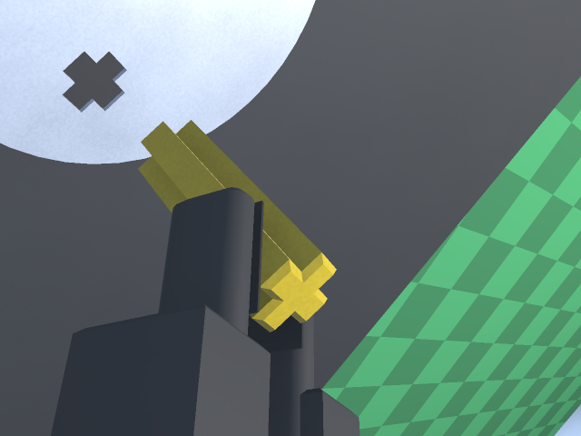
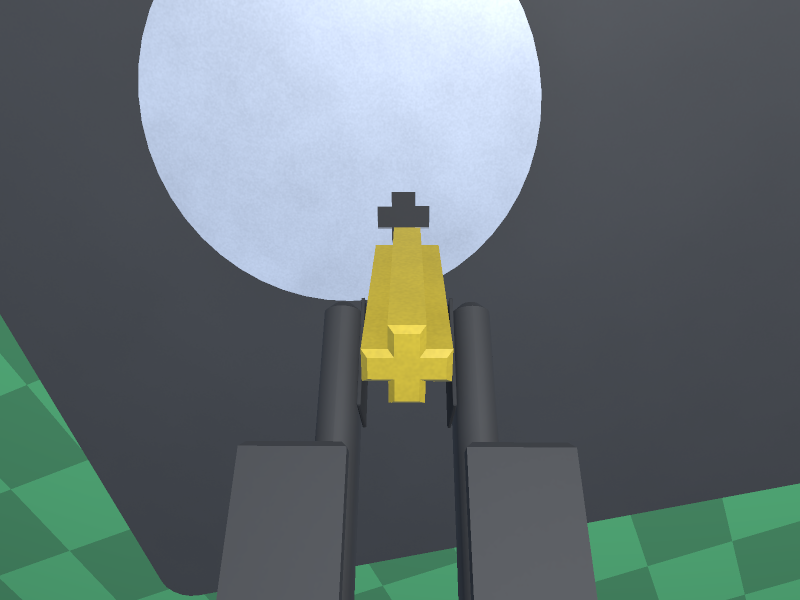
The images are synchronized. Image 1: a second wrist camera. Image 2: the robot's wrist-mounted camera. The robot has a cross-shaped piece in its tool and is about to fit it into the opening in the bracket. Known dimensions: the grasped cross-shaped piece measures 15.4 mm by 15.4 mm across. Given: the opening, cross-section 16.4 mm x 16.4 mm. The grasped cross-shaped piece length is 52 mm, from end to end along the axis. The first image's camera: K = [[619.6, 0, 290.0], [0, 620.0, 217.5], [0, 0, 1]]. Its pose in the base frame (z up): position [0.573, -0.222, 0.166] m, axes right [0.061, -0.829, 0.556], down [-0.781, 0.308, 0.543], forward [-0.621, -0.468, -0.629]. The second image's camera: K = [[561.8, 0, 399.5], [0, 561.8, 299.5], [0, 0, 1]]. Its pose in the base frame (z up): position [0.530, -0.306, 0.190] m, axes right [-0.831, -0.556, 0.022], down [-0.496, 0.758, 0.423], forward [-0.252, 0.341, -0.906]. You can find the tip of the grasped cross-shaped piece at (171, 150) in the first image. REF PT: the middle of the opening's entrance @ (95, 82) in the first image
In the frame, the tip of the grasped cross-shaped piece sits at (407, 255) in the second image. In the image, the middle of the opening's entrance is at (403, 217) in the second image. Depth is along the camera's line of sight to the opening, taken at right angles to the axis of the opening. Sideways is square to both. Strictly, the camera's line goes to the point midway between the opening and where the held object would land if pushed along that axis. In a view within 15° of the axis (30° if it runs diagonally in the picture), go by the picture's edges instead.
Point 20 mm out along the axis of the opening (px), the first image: (125, 116)
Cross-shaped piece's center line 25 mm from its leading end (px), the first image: (224, 211)
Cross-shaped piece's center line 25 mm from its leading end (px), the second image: (407, 299)
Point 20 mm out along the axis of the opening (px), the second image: (405, 237)
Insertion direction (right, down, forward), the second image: [-0.02, -0.42, 0.91]
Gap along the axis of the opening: 41 mm
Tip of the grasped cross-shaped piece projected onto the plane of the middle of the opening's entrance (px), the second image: (402, 209)
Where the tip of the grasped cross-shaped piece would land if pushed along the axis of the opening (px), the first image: (101, 74)
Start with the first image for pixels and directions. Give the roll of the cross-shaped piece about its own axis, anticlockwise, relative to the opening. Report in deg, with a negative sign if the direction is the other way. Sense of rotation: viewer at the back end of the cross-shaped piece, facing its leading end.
0
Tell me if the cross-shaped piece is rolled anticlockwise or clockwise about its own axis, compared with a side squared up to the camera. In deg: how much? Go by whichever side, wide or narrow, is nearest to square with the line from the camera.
Anticlockwise, 3°
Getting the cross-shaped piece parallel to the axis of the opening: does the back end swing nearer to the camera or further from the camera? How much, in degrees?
Further, 2°
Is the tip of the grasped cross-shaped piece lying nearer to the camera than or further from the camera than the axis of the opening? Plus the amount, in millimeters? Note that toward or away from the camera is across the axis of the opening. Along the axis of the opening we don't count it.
0 mm
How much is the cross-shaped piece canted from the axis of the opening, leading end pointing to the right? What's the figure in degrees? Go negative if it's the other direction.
1
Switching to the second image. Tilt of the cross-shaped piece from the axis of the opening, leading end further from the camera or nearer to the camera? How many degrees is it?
Nearer, 1°
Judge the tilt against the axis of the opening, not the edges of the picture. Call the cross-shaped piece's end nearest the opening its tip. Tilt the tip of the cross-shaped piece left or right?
Left
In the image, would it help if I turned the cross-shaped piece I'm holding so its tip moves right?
No
